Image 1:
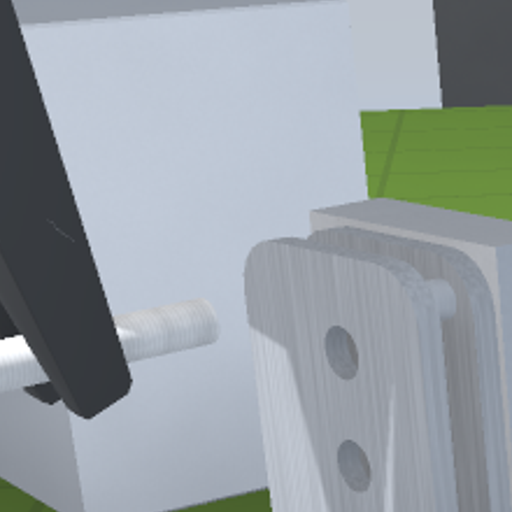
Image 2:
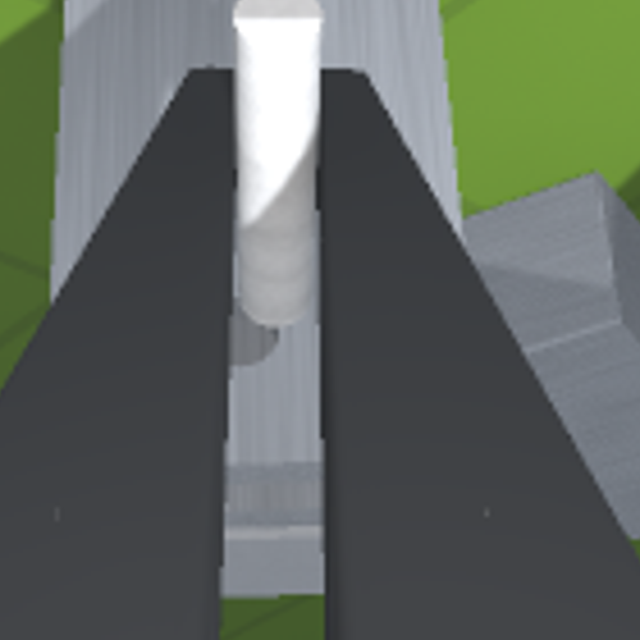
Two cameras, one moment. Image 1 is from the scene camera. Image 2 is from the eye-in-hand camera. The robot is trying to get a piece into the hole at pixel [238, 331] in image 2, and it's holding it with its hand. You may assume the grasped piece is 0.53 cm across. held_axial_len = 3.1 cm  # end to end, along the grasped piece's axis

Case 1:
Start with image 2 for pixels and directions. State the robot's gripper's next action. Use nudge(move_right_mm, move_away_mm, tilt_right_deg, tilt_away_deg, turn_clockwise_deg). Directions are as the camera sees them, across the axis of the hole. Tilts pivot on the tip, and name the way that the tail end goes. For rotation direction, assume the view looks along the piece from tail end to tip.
nudge(-2.9, 6.6, 0, 0, 0)
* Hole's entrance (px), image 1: [341, 352]
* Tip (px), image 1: [206, 320]
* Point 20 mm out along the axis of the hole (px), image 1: [195, 389]
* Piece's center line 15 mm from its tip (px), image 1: [85, 347]
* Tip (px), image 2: [275, 295]
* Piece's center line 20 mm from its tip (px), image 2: [276, 129]
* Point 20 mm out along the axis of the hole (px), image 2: [235, 188]
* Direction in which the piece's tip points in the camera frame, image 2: [-0.04, 0.60, 0.80]
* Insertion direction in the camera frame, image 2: [-0.04, 0.60, 0.80]
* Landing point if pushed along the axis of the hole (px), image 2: [274, 402]
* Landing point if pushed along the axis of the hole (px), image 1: [321, 295]
